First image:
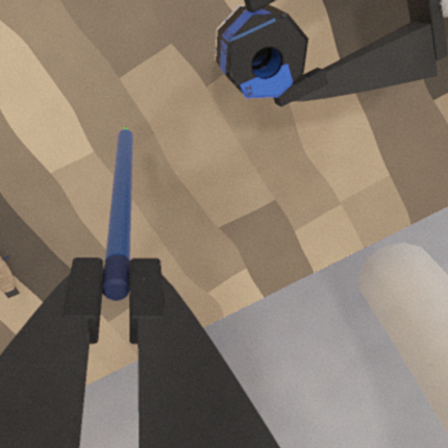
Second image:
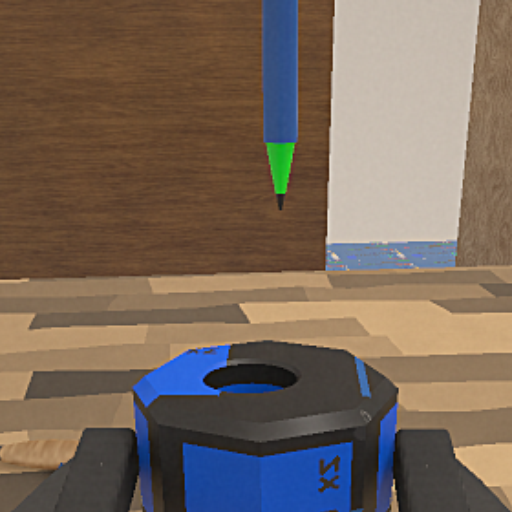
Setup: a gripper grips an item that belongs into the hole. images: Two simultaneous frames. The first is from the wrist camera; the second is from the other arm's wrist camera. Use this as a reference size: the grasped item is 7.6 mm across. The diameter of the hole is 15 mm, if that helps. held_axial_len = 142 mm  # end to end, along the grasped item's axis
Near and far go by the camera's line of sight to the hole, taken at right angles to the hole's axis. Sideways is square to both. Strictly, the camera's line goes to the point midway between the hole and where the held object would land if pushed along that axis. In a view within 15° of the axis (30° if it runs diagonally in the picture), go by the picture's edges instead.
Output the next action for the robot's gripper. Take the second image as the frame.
Shift the item 6 mm left and 75 mm to the near side. Then guide it straight in.
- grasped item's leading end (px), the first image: [126, 127]
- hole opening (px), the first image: [267, 63]
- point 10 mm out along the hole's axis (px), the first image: [272, 68]
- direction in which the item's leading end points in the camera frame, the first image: [0.03, -0.54, 0.84]
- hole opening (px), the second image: [250, 375]
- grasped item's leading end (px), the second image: [280, 209]
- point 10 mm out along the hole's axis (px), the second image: [249, 313]
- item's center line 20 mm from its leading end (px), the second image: [280, 116]
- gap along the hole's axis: 13 mm
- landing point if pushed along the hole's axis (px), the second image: [280, 266]
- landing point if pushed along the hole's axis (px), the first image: [126, 119]
